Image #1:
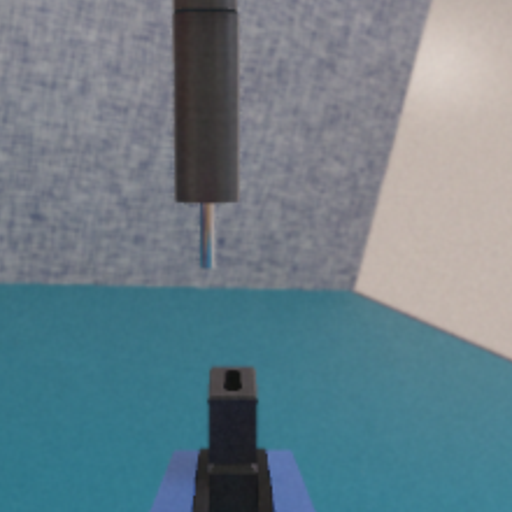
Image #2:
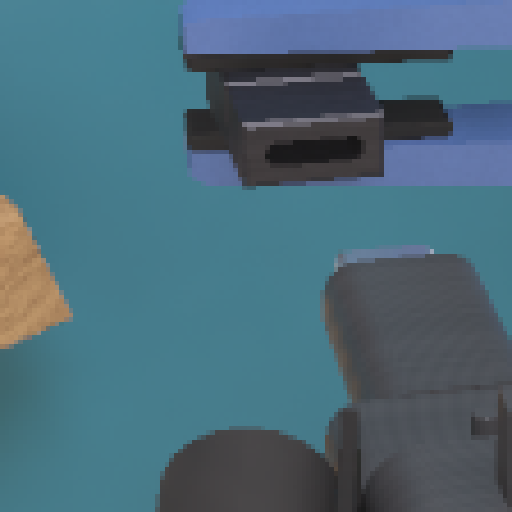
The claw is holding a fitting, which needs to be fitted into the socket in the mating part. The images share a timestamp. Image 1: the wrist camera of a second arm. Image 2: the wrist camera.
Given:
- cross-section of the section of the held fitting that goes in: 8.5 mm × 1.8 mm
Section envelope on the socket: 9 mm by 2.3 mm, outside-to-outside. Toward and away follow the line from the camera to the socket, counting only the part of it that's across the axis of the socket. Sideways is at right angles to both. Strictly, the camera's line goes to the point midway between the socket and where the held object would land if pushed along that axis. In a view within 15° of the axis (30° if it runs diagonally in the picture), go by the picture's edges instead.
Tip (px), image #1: (207, 264)
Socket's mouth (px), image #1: (232, 379)
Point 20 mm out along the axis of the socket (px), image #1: (232, 232)
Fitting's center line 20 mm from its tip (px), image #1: (206, 104)
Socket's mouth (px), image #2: (315, 151)
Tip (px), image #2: (383, 256)
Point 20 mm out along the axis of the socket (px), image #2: (362, 244)
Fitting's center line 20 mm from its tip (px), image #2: (429, 367)
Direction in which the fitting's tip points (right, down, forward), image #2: [-0.20, -0.45, 0.87]
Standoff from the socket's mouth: 16 mm
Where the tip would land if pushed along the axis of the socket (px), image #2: (343, 180)
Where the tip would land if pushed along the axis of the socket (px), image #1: (208, 386)
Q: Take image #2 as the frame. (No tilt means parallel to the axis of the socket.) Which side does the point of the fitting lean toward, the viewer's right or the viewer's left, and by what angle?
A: The viewer's right, 2.3°
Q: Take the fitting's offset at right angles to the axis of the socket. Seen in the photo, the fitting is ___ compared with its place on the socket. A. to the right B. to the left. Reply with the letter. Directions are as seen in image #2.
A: A
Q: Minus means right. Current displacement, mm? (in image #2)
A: -1 mm
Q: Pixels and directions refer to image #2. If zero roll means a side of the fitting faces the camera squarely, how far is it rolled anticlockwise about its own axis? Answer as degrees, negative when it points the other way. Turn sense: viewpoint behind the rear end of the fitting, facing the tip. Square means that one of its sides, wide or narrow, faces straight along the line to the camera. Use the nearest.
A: -19.4
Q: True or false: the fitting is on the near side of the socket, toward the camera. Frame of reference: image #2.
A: False
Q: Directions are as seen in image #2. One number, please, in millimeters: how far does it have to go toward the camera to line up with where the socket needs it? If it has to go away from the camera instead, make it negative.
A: +4 mm
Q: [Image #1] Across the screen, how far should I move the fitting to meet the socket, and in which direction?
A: 3 mm to the right
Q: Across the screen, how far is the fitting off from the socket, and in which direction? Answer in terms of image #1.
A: 3 mm to the left
